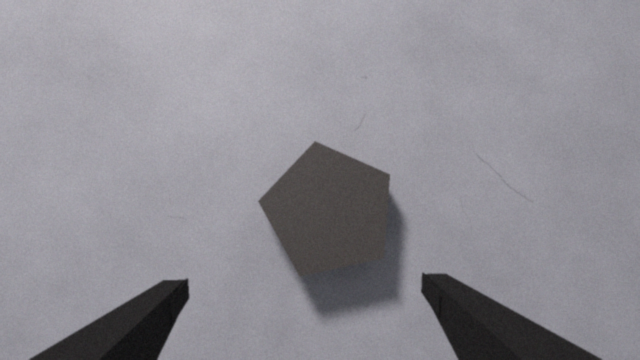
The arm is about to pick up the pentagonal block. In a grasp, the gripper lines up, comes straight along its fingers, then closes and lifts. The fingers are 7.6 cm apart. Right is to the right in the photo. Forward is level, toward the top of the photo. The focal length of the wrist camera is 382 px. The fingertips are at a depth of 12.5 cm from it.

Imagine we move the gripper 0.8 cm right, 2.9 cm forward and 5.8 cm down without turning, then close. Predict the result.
It's held firmly, and lifts cleanly.
